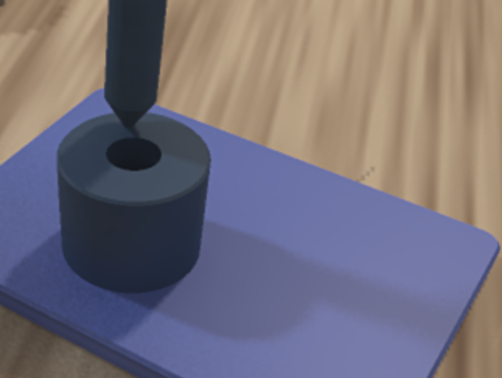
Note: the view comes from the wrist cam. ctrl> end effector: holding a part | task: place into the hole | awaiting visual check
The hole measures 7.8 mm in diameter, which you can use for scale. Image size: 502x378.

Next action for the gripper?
Swing the part's tail end 3° left, pivoting on its tip. Move the part 0.9 mm right and 6.8 mm to the near side. Then slide it straight in.
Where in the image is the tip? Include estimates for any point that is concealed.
[128, 124]
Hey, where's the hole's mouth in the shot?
[133, 153]
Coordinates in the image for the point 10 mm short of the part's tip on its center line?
[133, 59]
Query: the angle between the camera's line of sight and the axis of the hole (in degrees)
55
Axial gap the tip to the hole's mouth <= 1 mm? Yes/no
yes
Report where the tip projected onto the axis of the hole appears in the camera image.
[133, 152]
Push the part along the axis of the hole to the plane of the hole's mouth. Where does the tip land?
[128, 125]
